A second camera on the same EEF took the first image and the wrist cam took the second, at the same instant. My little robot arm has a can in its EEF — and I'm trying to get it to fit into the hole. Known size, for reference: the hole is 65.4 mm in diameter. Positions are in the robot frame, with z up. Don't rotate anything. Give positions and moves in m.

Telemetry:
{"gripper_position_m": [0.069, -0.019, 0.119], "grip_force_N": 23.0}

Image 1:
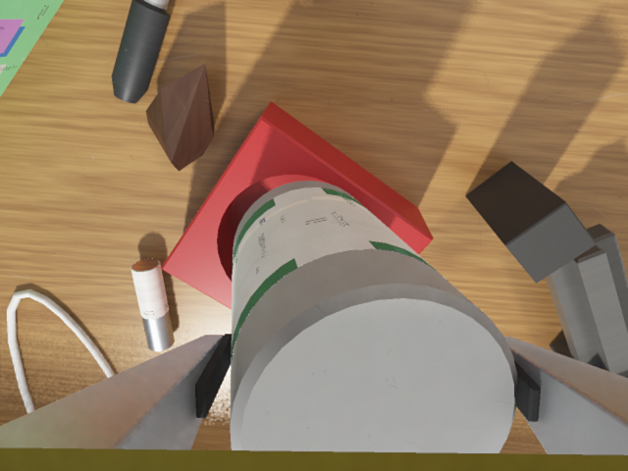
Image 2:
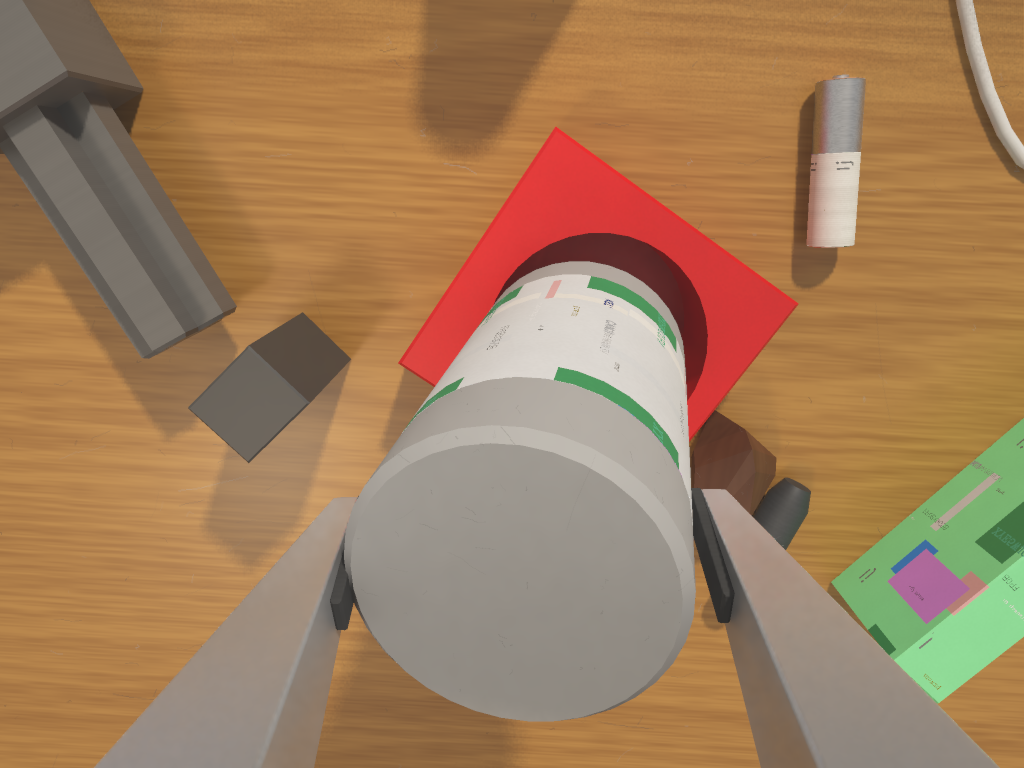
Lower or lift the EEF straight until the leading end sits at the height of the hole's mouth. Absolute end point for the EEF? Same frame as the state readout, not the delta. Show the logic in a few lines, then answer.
Now at [0.069, -0.019, 0.119]
Move by [0.000, 0.000, -0.007]
x: 0.069 + 0.000 = 0.069
y: -0.019 + 0.000 = -0.019
z: 0.119 - 0.007 = 0.112
Answer: [0.069, -0.019, 0.112]
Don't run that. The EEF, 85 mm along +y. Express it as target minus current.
[0.000, 0.085, 0.000]
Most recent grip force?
23.0 N
